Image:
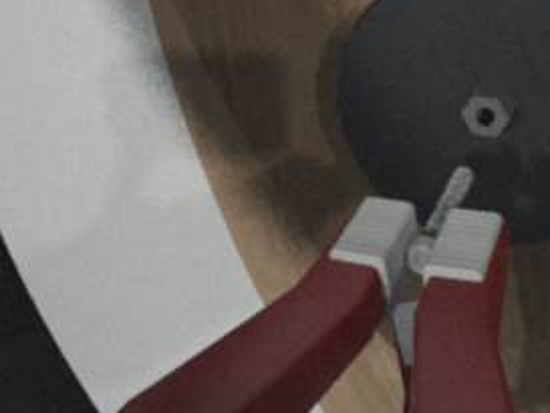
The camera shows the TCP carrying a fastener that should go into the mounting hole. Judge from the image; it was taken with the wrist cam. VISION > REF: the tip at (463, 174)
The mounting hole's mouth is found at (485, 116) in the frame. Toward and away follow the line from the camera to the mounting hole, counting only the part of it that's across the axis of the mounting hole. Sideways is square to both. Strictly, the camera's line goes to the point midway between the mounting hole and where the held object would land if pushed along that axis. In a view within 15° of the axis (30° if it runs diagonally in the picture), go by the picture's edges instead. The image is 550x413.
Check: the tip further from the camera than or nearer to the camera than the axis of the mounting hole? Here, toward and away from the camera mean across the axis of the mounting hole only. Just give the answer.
Further
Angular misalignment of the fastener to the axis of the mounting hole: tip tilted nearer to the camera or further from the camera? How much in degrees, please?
0.9° further
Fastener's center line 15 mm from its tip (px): (444, 214)
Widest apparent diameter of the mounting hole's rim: 21 px
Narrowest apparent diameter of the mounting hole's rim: 18 px
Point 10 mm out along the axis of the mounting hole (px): (475, 136)
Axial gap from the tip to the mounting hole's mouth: 22 mm
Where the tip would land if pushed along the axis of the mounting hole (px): (487, 126)
